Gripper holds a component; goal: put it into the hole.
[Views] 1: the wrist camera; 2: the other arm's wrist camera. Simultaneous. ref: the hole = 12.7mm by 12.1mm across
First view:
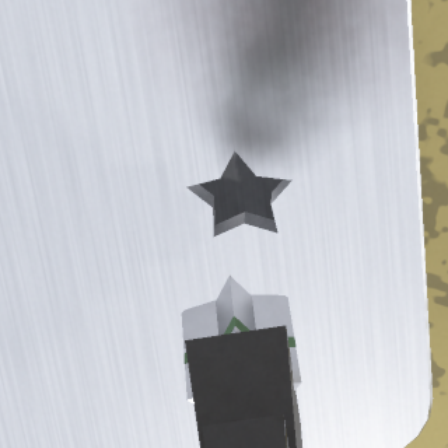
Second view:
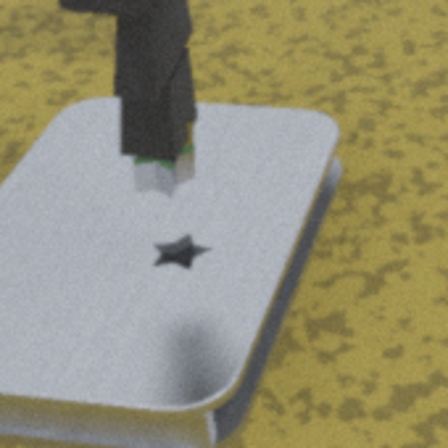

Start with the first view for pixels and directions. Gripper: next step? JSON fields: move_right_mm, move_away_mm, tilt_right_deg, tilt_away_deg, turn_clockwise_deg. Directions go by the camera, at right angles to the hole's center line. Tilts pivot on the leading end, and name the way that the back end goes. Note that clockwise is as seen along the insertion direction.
{"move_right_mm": -0.5, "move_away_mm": -2.7, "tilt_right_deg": -7, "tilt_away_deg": -4, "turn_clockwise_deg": 1}
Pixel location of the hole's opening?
(240, 198)
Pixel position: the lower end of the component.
(236, 314)
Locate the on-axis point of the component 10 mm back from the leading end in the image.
(244, 382)
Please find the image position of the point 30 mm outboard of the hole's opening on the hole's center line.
(227, 366)
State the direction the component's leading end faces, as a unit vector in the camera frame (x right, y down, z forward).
[-0.07, -0.54, 0.84]
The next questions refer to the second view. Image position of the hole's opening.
(179, 252)
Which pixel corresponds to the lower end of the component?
(162, 179)
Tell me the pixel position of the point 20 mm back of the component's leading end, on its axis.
(156, 89)
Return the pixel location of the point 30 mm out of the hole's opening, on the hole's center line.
(158, 117)
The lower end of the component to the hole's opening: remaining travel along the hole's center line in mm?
18.4 mm
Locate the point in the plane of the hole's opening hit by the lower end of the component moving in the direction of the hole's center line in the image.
(175, 260)
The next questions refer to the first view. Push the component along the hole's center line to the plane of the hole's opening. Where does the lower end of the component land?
(243, 217)
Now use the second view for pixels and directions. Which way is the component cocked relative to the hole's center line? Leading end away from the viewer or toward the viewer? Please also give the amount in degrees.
Away, 7°
